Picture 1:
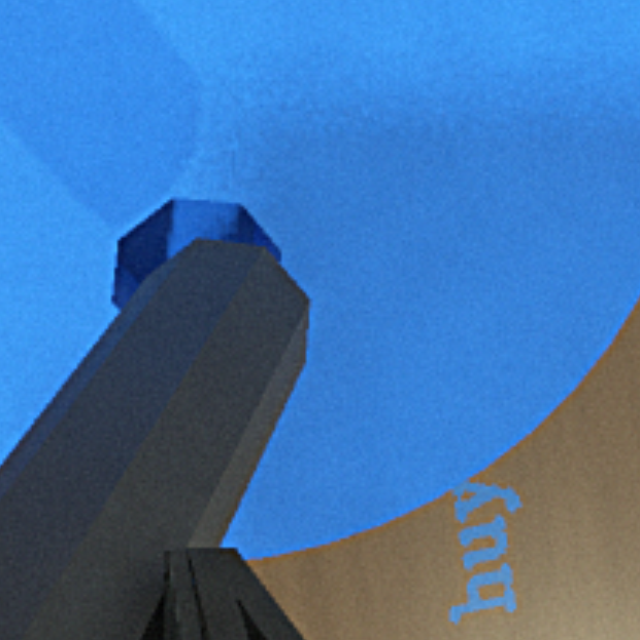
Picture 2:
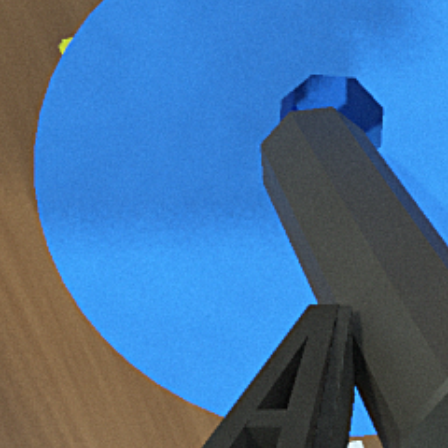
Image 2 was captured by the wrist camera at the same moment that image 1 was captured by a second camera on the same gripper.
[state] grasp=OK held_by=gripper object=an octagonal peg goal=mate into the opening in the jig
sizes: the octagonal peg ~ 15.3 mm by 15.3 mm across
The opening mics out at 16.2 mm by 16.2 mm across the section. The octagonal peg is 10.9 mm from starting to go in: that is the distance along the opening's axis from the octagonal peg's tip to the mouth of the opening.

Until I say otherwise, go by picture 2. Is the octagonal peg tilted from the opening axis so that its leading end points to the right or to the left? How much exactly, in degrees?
19.6 degrees left
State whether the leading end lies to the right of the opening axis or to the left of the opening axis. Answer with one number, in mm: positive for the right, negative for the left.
-1.4
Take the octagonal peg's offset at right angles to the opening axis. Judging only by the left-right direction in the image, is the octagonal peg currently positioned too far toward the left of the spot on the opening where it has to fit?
Yes
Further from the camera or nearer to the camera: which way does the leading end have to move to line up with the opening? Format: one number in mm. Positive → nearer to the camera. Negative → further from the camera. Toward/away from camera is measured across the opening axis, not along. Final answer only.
1.1
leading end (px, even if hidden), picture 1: x=227, y=316
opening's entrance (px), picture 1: x=196, y=276
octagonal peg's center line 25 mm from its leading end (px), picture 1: x=154, y=435
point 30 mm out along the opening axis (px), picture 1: x=235, y=420
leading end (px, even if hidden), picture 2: x=312, y=154
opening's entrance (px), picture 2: x=331, y=123
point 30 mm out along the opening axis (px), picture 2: x=307, y=209
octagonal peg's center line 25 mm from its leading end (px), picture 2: x=357, y=231
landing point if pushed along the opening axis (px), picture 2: x=320, y=127
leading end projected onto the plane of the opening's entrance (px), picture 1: x=213, y=271
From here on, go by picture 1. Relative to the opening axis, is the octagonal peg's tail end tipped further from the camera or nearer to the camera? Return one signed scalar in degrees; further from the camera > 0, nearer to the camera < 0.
-7.2
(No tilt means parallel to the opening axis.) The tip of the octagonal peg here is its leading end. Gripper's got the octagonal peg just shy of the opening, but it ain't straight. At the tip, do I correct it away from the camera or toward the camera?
Toward
